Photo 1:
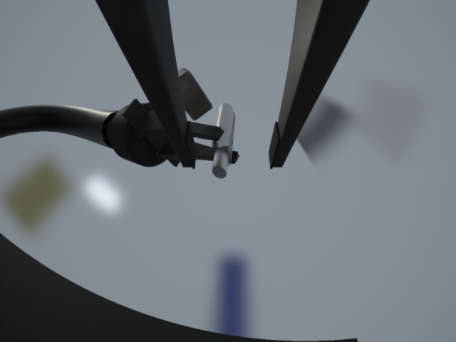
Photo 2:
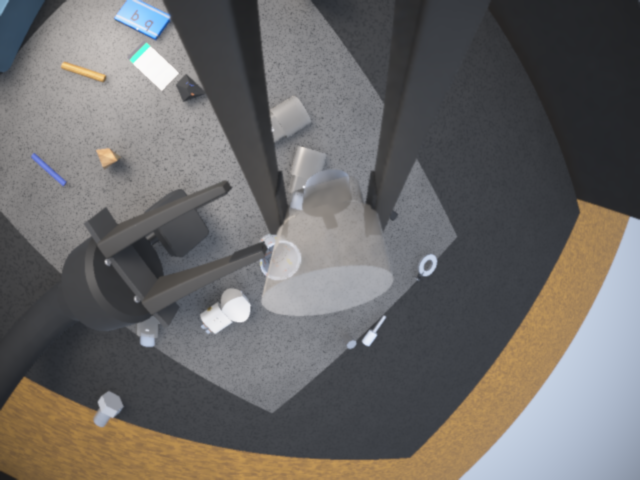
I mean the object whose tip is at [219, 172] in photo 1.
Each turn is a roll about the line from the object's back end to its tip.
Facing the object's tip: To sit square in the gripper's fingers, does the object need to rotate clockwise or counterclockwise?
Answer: Counterclockwise

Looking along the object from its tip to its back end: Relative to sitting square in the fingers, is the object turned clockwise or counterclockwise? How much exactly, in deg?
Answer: 18° clockwise

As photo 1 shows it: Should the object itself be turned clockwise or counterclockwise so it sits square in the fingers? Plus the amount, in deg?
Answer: 18° counterclockwise
